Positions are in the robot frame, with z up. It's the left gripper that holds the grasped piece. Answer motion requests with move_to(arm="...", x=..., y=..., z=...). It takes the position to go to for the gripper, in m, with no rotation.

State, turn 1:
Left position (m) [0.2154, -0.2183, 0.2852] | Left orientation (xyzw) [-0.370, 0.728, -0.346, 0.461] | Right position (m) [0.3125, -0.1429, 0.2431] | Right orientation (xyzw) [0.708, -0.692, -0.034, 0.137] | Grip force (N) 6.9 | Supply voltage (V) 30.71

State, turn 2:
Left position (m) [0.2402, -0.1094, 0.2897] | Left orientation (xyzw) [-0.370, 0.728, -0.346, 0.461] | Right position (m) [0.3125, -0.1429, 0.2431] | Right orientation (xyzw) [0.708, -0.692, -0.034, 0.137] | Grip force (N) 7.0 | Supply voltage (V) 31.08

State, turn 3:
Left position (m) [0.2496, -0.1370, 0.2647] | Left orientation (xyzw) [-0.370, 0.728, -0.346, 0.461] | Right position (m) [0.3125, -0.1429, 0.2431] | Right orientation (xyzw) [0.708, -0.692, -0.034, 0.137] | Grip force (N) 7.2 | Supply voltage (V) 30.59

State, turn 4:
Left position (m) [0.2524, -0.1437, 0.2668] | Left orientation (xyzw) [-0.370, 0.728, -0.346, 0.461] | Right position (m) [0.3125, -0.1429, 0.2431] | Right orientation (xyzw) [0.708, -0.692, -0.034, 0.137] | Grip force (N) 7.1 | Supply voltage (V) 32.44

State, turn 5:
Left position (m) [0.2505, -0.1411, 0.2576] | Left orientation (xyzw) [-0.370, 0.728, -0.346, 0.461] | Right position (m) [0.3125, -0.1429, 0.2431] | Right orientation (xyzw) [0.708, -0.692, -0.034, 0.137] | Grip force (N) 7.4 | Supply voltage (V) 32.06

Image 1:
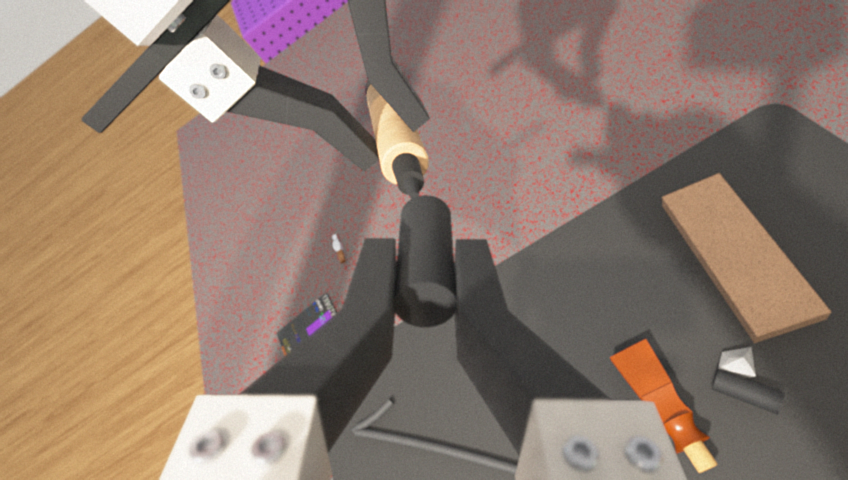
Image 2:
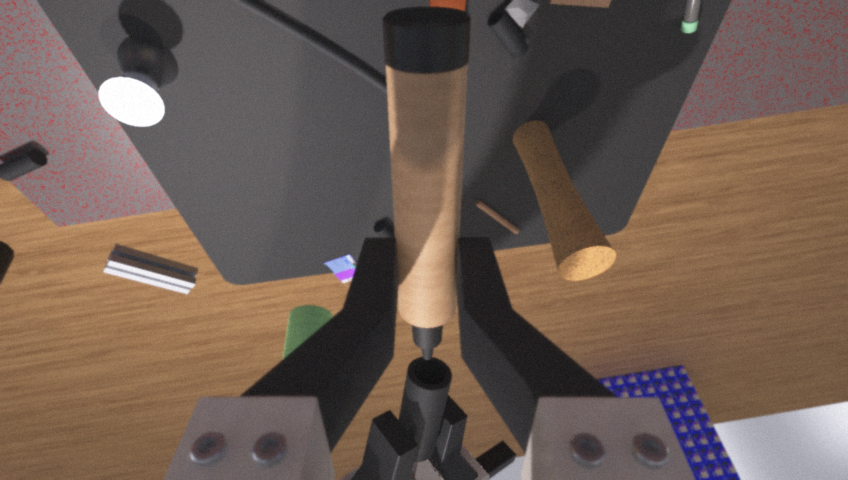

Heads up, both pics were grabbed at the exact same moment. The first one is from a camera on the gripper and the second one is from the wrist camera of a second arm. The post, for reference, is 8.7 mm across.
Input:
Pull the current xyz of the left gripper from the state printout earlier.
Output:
[0.2505, -0.1411, 0.2576]

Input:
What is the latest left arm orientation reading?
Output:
[-0.370, 0.728, -0.346, 0.461]
